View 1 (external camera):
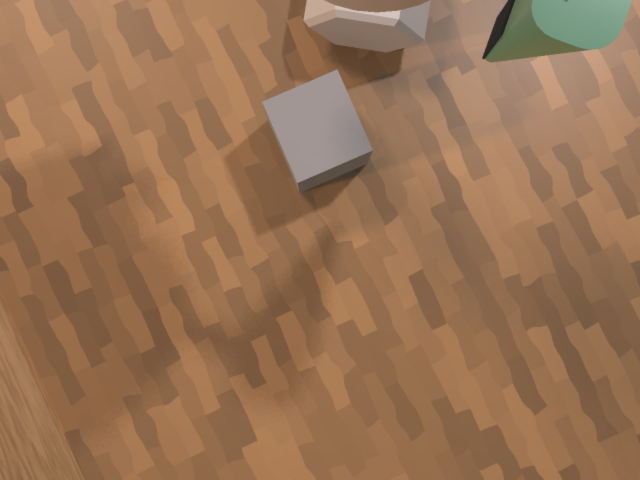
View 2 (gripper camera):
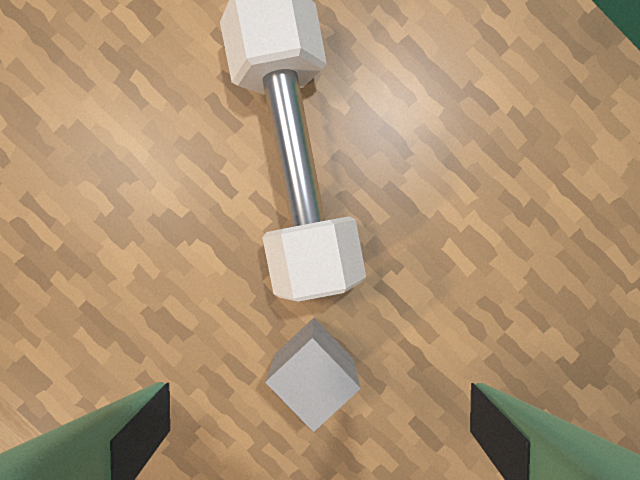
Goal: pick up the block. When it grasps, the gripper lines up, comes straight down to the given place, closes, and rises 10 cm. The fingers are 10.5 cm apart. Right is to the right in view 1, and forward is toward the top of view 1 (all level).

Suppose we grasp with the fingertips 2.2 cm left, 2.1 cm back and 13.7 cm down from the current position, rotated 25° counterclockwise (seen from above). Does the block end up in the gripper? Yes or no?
Yes
